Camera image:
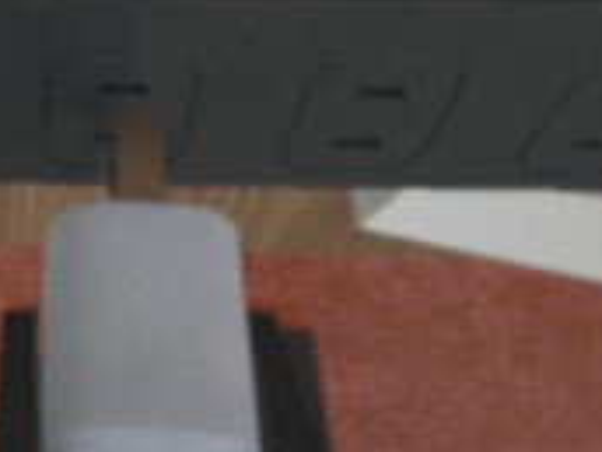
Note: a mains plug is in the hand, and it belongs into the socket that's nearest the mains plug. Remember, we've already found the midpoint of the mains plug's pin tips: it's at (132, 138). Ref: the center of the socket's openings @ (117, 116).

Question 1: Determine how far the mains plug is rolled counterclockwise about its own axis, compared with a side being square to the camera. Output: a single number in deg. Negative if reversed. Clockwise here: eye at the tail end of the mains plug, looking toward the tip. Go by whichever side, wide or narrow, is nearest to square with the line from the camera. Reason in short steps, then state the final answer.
Across its tip, its midline runs from (111, 137) to (153, 139)
Square to the camera, that would run from (111, 139) to (154, 137)
So it's rolled about 7° clockwise
Final answer: -7

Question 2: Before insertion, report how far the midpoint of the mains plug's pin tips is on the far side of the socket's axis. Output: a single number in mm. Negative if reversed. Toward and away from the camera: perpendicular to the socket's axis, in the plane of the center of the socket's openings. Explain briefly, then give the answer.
Tip at (132, 138), socket at (117, 116)
Gap along the axis ≈ 6.8 mm
Pushed straight in, it lands at (130, 102)
Its miss has a component of 13.8 px closer to the camera
Scale that way ≈ 3.96 px/mm
Offset = 13.8 / 3.96 = 3.5 mm
Final answer: -3.5

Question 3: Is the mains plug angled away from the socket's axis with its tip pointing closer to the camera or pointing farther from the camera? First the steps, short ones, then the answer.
If it were straight, the mains plug would be seen about 54° from end-on
It's seen about 50° from end-on
Its tail end leans 54 - 50 = 4° closer to the camera, so its tip points farther from the camera
Final answer: farther

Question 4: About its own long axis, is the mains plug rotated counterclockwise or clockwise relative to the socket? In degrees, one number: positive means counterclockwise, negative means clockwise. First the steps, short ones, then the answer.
Across its tip, its midline runs from (111, 137) to (153, 139)
Matched to the socket, that would run from (111, 137) to (153, 139)
So it's rolled about 0°
Final answer: 0

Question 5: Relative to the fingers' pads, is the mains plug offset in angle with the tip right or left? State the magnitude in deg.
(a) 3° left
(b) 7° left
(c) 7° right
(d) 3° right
d
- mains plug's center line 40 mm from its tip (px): (140, 385)
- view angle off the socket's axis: 53°
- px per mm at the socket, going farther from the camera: 3.9
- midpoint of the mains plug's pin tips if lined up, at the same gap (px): (119, 152)
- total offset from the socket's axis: 4.0 mm
